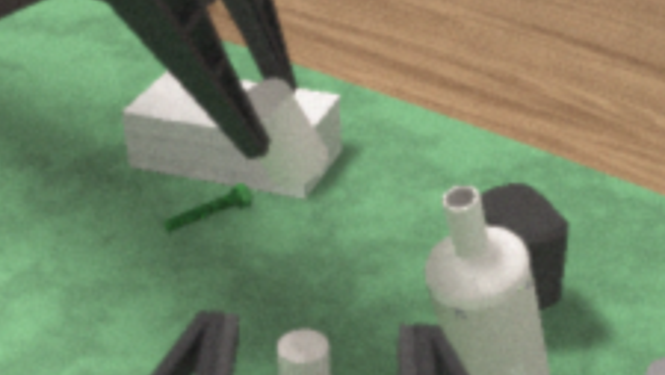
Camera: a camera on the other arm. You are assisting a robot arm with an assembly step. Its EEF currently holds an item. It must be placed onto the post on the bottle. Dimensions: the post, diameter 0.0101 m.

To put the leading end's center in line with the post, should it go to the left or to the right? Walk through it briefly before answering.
Leading end at (300, 164), post at (460, 197)
Gap along the axis ≈ 11.9 mm
Pushed straight on, it lands at (311, 196)
Its miss has a component of 142.7 px to the left
Scale that way ≈ 3.64 px/mm
Offset = 142.7 / 3.64 = 39.2 mm
Answer: Right

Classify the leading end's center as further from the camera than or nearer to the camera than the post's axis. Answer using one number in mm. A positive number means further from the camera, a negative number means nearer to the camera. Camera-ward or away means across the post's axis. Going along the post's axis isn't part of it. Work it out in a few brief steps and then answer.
Leading end at (300, 164), post at (460, 197)
Gap along the axis ≈ 11.9 mm
Pushed straight on, it lands at (311, 196)
Its miss has a component of 43.0 px further from the camera
Scale that way ≈ 2.3 px/mm
Offset = 43.0 / 2.3 = 18.7 mm
Answer: 18.7

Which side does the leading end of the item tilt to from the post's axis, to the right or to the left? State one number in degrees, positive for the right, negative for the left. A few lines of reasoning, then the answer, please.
Leading end at (300, 164)
20 mm back along its center line: (267, 113)
If it were straight, that would be at (279, 107)
The difference has a component of 13.7 px to the left
At about 3.78 px/mm, that's 13.7 / 3.78 = 3.6 mm
Its rear end leans asin(3.6 / 20) = 10° that way, so its leading end points to the right
Answer: 10

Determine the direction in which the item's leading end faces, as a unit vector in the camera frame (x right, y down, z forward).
[0.40, 0.62, 0.67]
